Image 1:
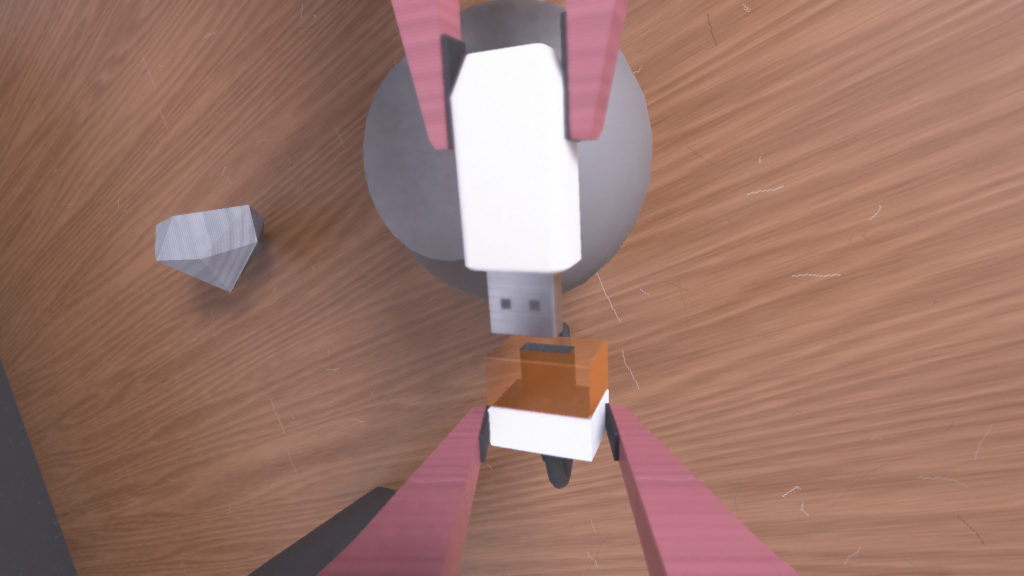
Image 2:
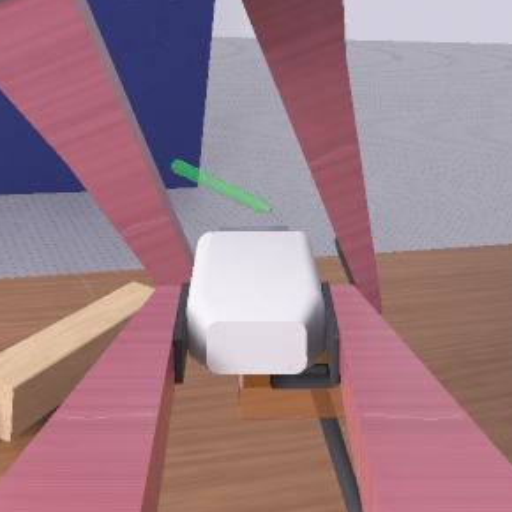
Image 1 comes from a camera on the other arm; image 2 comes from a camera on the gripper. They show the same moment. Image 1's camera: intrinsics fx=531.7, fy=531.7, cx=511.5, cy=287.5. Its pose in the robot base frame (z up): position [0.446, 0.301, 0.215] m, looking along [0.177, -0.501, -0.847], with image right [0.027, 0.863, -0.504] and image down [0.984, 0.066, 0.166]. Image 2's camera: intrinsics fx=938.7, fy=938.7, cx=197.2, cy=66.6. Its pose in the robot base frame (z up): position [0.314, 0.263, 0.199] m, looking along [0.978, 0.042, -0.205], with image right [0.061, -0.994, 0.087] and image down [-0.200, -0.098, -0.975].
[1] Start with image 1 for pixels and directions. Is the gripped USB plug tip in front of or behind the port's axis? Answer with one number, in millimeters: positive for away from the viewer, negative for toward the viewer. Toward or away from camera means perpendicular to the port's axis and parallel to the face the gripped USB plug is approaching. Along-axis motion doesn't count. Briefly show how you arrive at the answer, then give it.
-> Image 1: tip at (527, 332), port at (546, 348)
Image 2: tip at (254, 238), port at (302, 376)
Let g be the gap along the axis, d the offset away from image 1's camera, and s the offset to the right in image 1
s ≈ -3.9 mm
In image 1 it looks 2.9 mm out along the axis: 0.94 g + 0.35 d + 0.01 s = 2.9
In image 2 it looks -23.7 mm out along the axis: 0.43 g + 0.87 d + 0.24 s = -23.7
Solving: g = 15.8 mm, d = -34.0 mm
So: -34.0

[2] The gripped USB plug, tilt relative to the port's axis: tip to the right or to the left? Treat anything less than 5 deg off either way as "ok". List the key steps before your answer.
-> Tip at (527, 332)
30 mm back along its center line: (516, 156)
If it were straight, that would be at (516, 156)
The difference has a component of 0.0 px to the right
At about 6.19 px/mm, that's 0.0 / 6.19 = 0.0 mm
Its back end leans asin(0.0 / 30) = 0° that way
So: ok

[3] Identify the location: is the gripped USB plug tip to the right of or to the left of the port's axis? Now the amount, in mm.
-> Left, 3.9 mm

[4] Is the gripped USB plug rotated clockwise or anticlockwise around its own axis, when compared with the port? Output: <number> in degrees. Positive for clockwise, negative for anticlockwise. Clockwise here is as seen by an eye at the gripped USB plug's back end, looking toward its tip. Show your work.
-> Across its tip, its midline runs from (496, 330) to (559, 334)
Matched to the port, that would run from (495, 330) to (559, 334)
So it's rolled about 1° clockwise
So: 1
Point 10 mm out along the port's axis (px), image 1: (544, 308)
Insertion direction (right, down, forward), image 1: [0.06, 0.97, 0.24]
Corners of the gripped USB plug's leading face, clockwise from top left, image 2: (219, 226), (288, 225), (288, 250), (220, 251)
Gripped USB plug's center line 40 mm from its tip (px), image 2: (256, 330)
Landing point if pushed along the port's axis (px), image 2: (253, 213)
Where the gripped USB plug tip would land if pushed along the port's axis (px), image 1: (532, 414)
